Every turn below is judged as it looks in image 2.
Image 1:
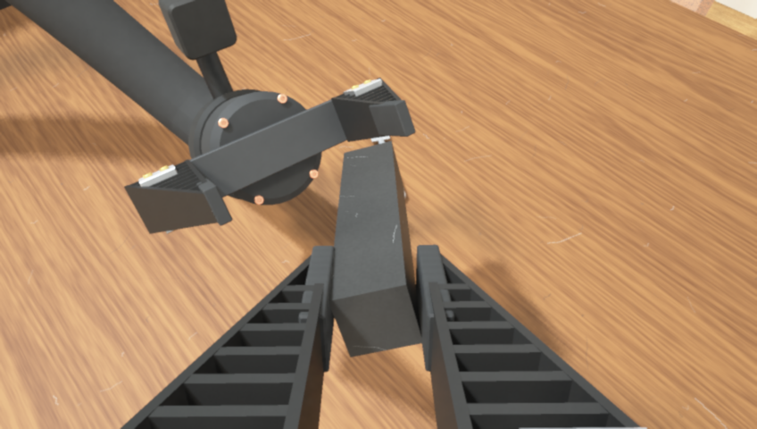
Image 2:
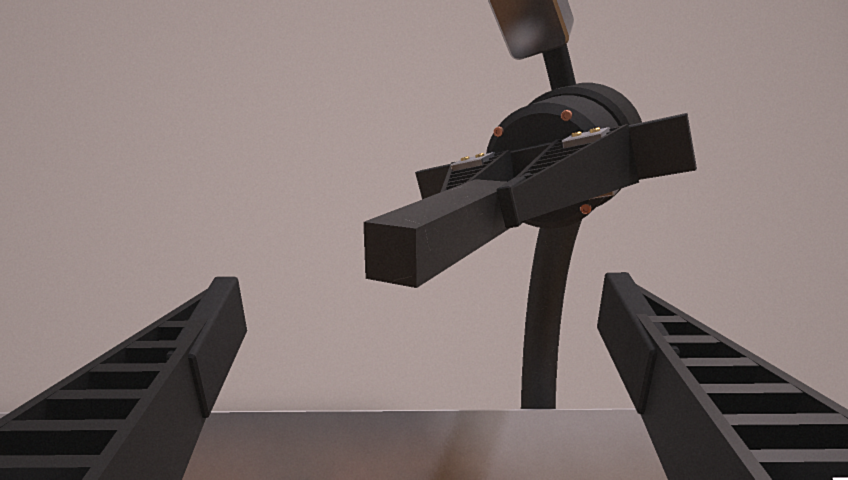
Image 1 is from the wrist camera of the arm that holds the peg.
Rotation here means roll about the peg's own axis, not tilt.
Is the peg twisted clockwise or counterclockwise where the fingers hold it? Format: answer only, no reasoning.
Clockwise
